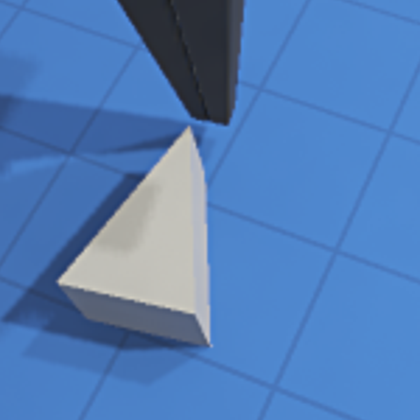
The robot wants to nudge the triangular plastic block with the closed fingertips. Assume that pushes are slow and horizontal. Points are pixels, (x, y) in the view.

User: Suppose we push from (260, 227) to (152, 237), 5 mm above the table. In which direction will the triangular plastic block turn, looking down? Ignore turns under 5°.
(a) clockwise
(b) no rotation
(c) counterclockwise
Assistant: c
